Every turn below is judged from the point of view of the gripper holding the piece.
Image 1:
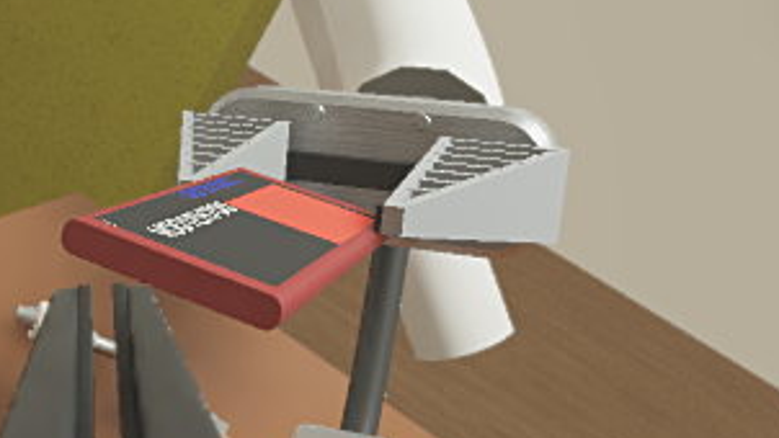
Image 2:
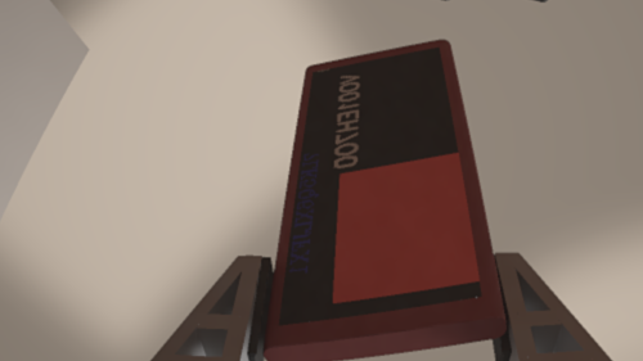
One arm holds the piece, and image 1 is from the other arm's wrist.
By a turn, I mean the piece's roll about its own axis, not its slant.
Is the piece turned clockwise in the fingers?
no
